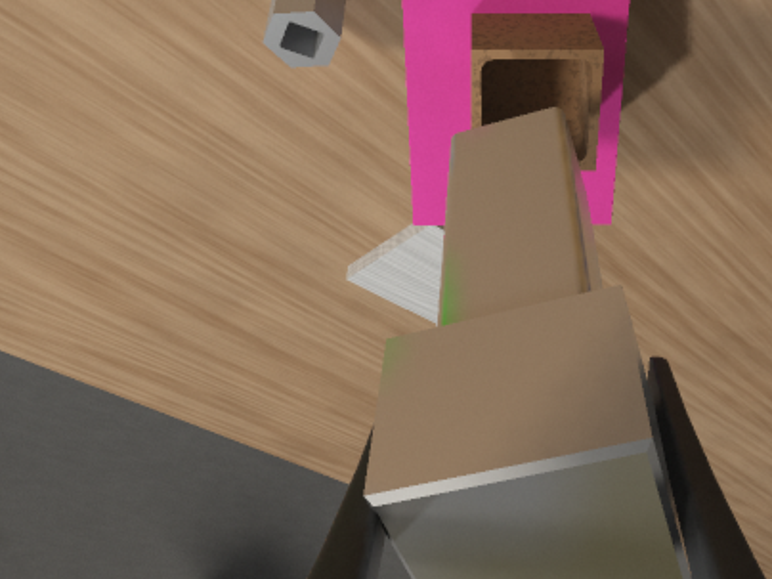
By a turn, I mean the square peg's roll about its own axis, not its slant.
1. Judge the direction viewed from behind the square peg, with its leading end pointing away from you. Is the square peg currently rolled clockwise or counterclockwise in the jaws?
counterclockwise
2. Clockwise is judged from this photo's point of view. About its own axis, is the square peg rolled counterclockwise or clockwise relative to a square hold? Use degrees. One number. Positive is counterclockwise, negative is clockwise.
17
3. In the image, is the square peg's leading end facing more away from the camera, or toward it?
away
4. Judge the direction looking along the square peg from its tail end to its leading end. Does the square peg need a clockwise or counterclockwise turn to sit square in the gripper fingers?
clockwise
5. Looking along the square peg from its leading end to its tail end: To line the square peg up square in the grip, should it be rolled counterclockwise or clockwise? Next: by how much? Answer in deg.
17° counterclockwise
